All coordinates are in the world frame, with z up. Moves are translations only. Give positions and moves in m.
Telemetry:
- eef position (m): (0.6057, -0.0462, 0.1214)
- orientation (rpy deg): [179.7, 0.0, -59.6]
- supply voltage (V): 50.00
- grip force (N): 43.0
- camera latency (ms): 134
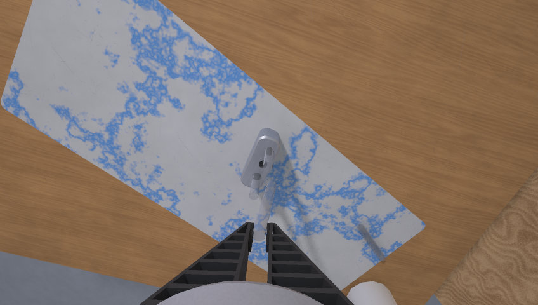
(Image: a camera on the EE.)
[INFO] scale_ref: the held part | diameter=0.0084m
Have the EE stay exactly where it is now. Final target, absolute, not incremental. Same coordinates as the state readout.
(0.6057, -0.0462, 0.1214)
